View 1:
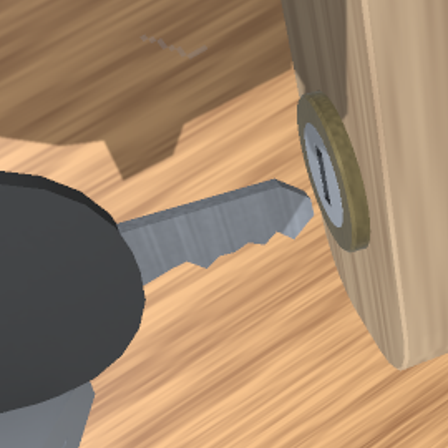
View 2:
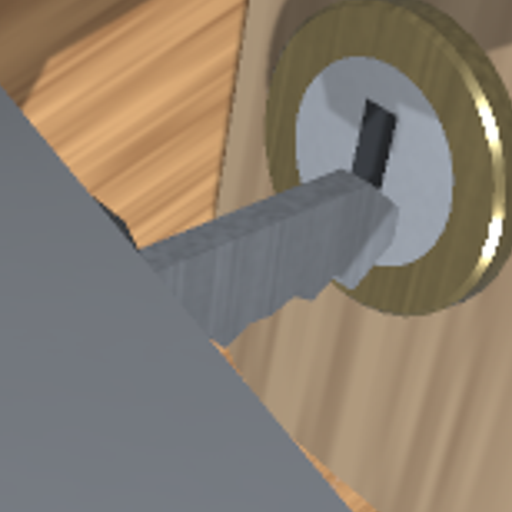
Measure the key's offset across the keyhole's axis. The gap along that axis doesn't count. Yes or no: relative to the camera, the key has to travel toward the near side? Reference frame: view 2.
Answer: No

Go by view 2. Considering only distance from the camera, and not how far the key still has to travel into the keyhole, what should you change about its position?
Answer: Move it farther from the camera

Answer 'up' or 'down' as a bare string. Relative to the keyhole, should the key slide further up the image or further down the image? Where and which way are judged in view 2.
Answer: up

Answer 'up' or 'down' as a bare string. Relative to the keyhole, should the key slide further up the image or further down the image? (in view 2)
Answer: up

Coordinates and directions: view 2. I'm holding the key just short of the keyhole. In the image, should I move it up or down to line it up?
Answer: up

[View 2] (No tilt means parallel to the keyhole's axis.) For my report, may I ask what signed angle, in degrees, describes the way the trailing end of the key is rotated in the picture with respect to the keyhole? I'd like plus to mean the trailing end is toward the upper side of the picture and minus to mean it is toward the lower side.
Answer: -3°

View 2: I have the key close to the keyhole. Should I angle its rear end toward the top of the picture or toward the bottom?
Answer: Top
